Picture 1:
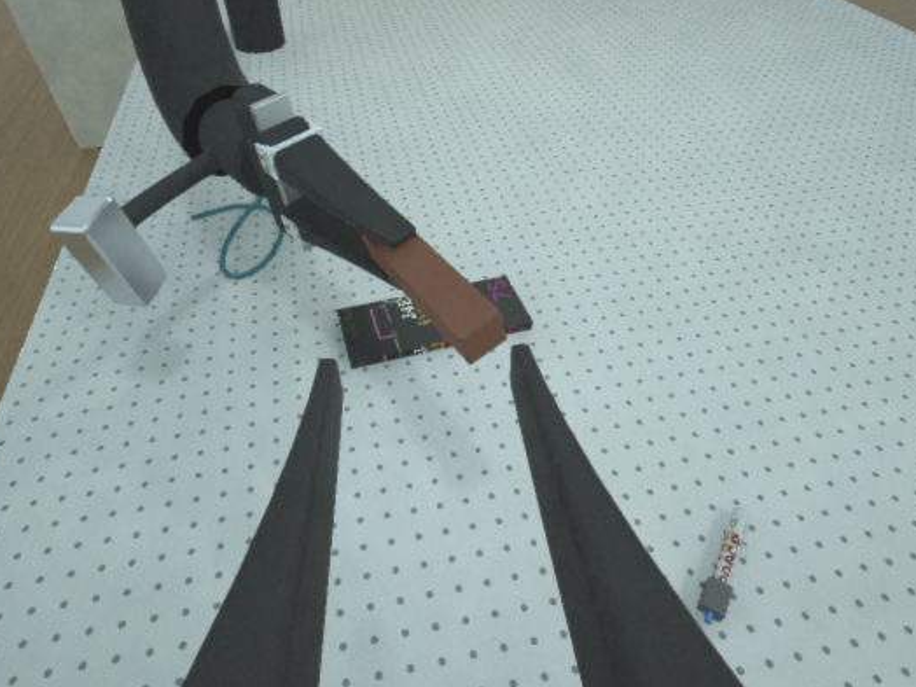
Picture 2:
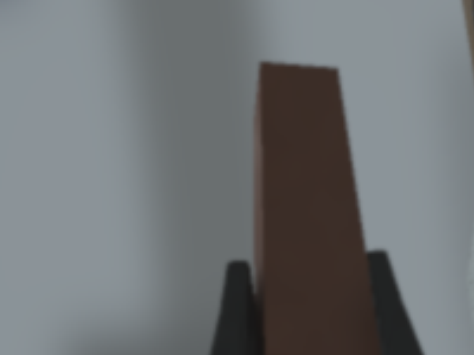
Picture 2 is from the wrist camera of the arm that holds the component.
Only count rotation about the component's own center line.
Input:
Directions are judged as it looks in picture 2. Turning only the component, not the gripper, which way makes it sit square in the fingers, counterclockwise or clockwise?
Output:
counterclockwise

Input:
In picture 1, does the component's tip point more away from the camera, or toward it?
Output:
toward
